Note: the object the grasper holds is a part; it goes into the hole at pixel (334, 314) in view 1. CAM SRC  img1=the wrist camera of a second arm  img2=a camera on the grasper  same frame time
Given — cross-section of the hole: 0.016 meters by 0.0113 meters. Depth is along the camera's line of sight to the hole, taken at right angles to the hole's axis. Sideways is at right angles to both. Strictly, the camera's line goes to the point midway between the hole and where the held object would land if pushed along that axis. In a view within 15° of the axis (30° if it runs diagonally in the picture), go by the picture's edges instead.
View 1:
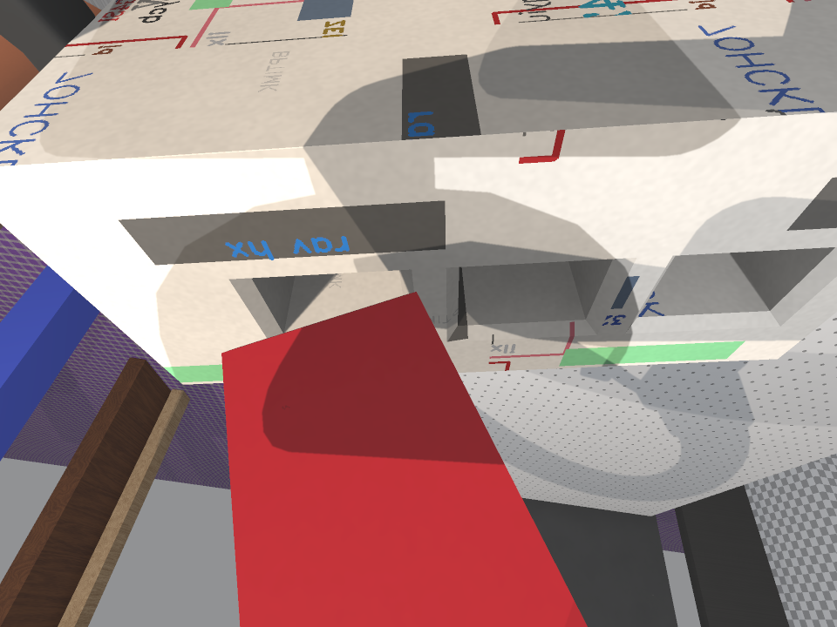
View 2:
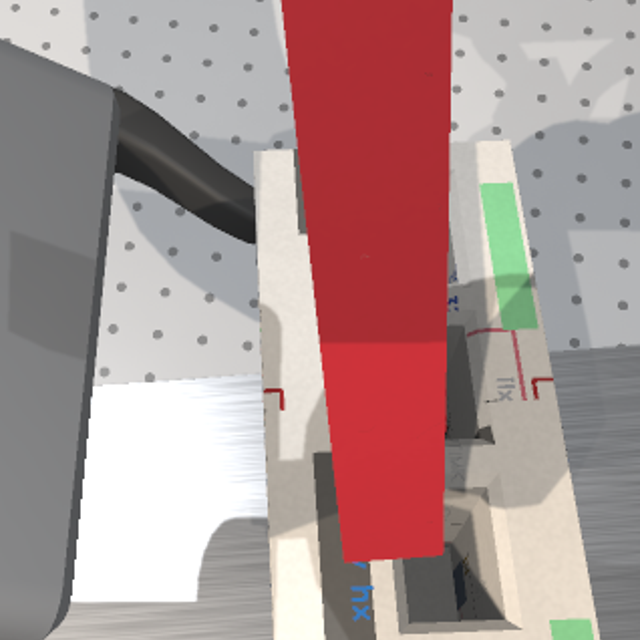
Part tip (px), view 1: (335, 354)
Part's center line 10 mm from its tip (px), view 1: (366, 460)
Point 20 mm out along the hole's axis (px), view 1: (313, 497)
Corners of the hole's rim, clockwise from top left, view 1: (247, 287), (398, 279), (407, 337), (281, 343)
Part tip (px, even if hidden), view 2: (386, 504)
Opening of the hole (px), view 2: (451, 550)
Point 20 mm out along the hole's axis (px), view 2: (482, 501)
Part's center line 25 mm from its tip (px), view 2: (377, 346)
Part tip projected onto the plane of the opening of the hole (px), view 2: (377, 528)
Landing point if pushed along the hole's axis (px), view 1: (345, 264)
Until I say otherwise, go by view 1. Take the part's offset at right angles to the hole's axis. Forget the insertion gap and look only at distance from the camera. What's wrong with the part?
Too close to the camera.
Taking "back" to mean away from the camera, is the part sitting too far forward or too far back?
too far forward
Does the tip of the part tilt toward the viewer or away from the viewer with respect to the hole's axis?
Away
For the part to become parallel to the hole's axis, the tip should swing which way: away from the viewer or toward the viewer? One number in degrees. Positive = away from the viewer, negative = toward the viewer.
-11
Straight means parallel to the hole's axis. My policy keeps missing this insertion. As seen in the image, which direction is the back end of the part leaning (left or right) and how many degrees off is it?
Right, 17 degrees
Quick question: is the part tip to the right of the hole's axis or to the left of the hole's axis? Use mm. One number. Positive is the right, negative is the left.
0.6
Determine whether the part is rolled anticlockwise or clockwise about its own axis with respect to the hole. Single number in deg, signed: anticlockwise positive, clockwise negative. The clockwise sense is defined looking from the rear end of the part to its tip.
0
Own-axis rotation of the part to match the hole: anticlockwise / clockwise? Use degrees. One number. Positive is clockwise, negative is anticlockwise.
0
